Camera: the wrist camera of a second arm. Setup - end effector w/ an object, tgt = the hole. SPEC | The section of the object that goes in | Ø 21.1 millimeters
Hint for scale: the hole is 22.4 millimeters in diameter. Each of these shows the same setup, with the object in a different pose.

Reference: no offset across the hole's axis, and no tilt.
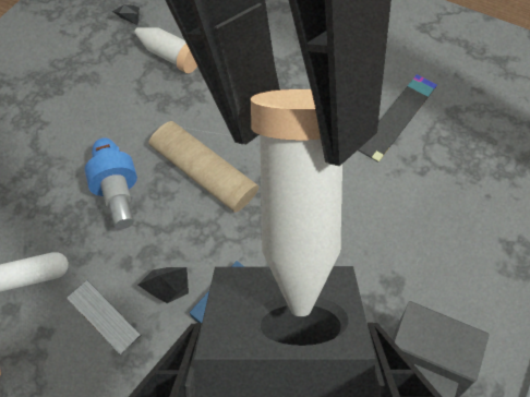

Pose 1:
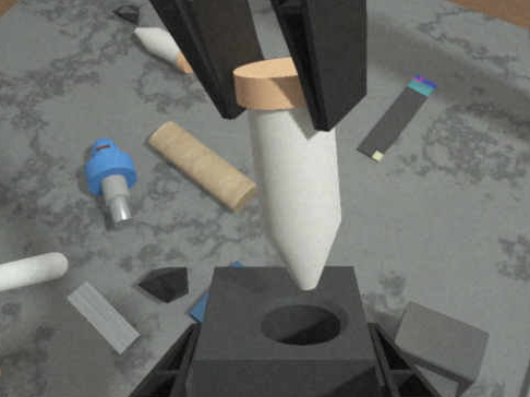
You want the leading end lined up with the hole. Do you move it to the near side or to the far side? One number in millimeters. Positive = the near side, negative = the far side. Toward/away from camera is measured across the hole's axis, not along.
-1.3

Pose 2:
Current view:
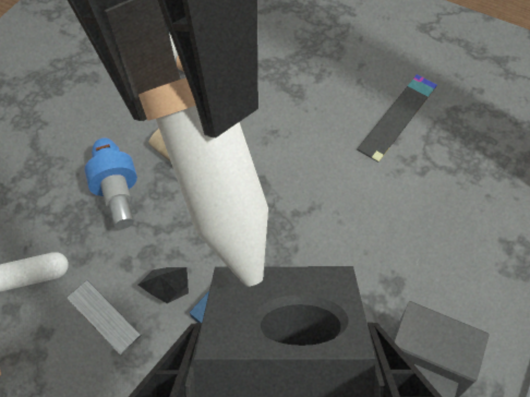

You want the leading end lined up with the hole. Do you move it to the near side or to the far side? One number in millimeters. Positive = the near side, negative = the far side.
6.2

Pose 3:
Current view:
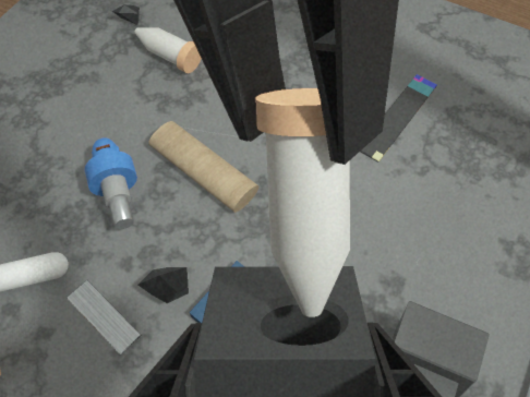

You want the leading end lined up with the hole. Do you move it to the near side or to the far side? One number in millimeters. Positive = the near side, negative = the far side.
-1.2

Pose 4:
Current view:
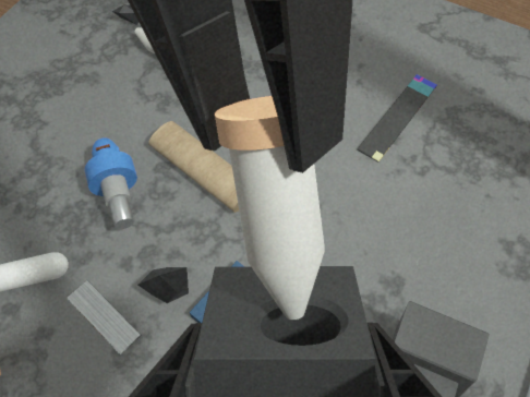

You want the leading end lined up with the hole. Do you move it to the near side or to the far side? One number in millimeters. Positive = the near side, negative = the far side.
1.3

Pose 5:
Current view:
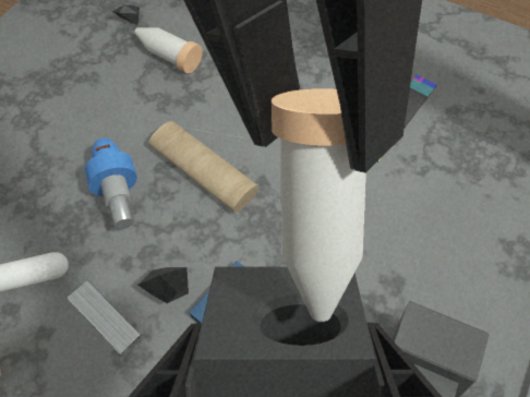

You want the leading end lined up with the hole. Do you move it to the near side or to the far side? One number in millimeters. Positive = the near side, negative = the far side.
-3.3

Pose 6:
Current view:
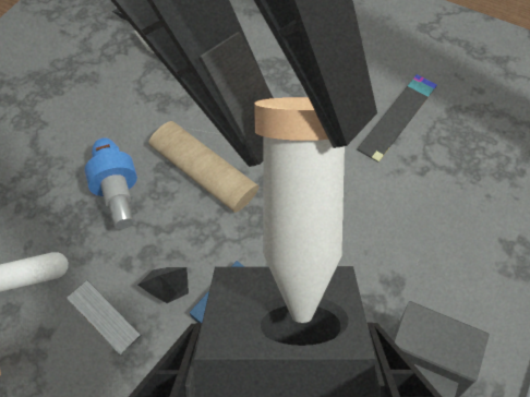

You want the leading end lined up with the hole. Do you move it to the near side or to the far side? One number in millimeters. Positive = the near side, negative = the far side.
-0.4

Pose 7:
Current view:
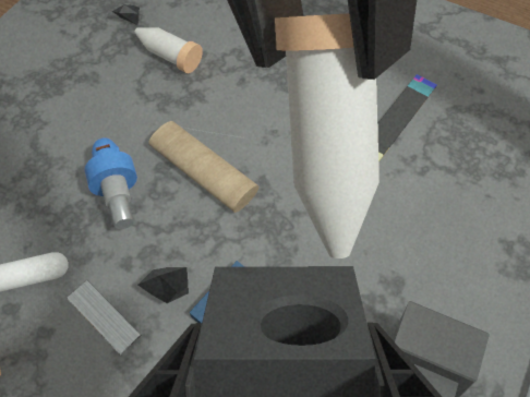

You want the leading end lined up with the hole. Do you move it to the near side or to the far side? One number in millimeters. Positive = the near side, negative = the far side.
-7.3
